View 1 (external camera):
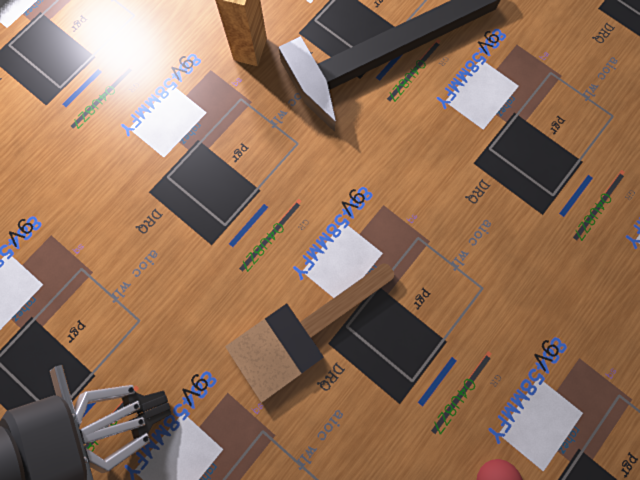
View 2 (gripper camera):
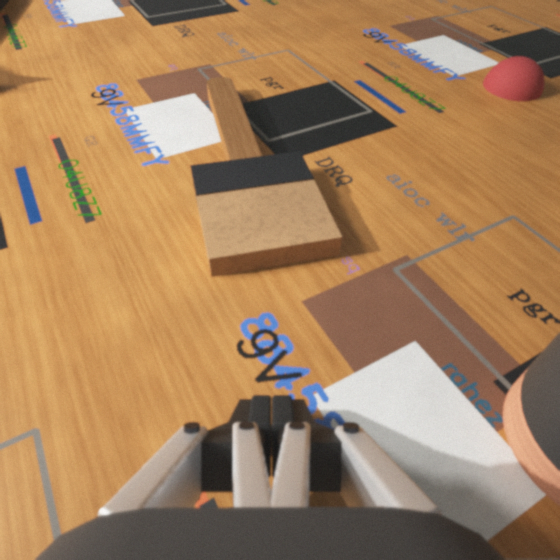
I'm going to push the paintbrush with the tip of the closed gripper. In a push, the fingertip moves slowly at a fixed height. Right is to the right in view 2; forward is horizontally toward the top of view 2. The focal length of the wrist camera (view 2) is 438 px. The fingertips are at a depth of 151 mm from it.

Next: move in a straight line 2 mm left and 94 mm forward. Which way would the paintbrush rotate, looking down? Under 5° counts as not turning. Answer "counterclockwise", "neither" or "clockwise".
neither

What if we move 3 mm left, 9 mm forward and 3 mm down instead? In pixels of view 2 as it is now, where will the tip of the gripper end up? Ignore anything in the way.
(263, 397)
